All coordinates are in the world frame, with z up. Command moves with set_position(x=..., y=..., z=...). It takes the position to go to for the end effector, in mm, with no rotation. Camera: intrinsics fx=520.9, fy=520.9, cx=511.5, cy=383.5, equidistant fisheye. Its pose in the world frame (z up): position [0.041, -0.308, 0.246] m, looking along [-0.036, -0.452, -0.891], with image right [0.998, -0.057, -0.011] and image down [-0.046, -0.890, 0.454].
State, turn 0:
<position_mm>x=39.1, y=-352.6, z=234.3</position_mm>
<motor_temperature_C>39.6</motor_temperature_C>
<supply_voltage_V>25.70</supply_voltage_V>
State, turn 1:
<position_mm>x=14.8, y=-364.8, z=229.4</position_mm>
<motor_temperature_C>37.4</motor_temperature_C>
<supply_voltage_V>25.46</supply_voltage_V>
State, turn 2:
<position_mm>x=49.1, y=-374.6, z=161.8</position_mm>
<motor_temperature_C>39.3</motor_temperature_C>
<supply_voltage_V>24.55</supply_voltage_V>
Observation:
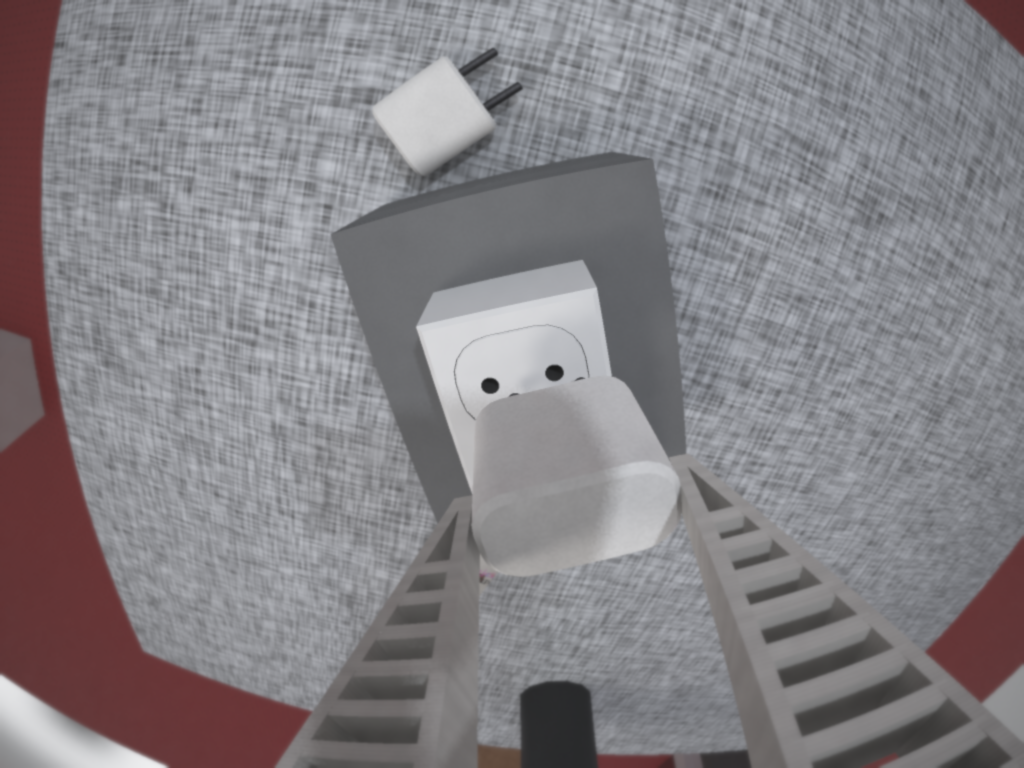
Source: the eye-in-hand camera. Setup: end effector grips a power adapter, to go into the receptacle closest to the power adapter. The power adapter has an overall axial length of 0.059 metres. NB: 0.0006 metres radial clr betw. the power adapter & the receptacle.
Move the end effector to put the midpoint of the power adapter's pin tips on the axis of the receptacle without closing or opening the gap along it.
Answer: set_position(x=42.0, y=-372.9, z=161.8)
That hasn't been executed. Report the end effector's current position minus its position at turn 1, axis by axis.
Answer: x=34.3, y=-9.8, z=-67.6
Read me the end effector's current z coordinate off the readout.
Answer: 161.8 mm
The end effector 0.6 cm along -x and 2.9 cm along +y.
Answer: set_position(x=43.1, y=-345.6, z=161.8)
